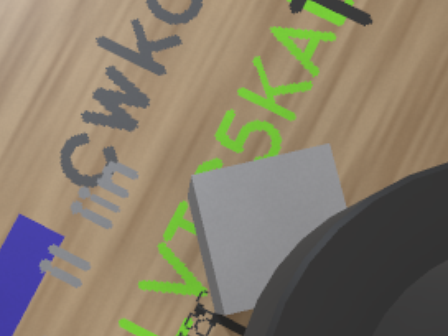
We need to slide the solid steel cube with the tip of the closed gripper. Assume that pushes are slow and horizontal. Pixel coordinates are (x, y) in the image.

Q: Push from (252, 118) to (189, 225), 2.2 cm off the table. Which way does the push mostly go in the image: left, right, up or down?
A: down

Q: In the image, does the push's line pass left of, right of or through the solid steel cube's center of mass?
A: Left of it

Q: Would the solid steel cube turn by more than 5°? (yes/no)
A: yes
